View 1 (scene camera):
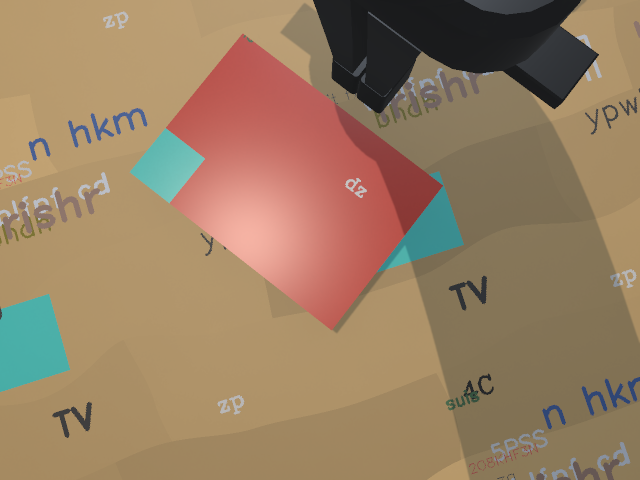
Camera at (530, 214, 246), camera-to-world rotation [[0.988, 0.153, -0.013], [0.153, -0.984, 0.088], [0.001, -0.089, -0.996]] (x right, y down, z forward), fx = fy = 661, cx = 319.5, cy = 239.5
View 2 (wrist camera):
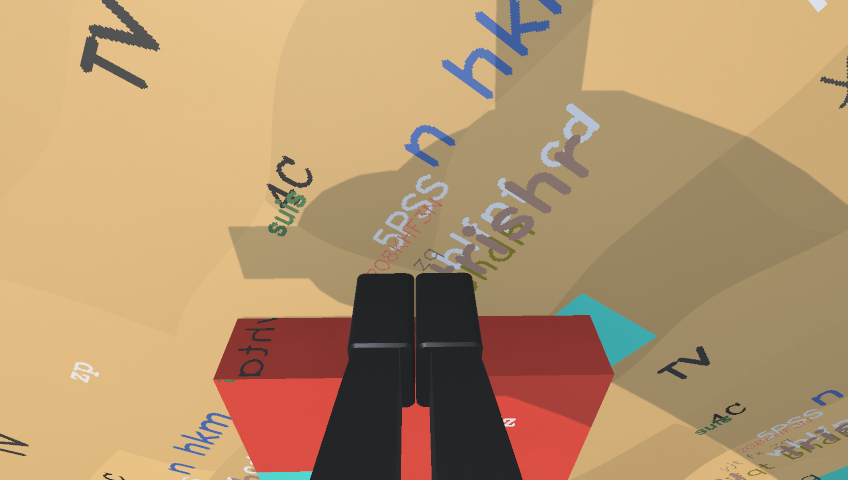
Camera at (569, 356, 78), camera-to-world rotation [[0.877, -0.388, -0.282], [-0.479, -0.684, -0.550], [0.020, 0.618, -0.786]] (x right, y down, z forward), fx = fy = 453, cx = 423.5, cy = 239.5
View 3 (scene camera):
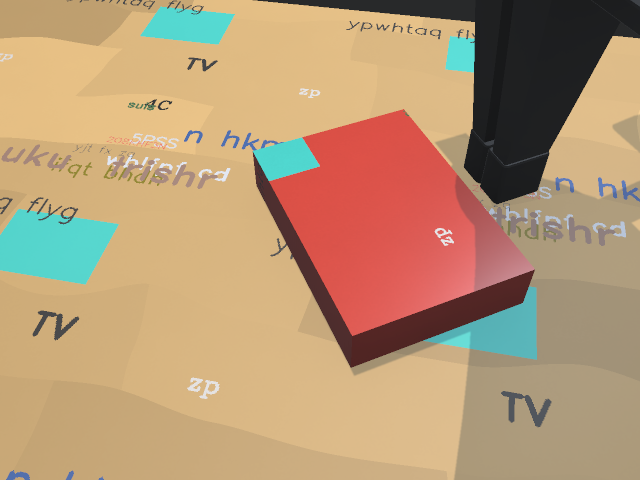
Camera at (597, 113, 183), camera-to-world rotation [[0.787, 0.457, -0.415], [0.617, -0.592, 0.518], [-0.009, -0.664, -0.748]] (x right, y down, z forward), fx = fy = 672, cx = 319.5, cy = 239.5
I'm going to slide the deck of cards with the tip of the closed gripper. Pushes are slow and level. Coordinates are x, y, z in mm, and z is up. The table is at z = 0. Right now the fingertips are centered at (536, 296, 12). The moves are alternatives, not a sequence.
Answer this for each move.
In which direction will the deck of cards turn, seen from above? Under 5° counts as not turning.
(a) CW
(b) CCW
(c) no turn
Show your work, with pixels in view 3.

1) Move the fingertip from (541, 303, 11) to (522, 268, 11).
Center of mass: (380, 222)
Path: (520, 177) to (427, 207)
Looking along the push, its line passes 1 mm left of the center of mass.
That leaves almost no lever to turn it.
Answer: c

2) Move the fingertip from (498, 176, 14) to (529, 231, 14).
Center of mass: (380, 222)
Path: (196, 340) to (386, 275)
Looking along the push, its line passes 25 mm right of the center of mass.
Pushing on the right turns it counterclockwise.
Answer: b
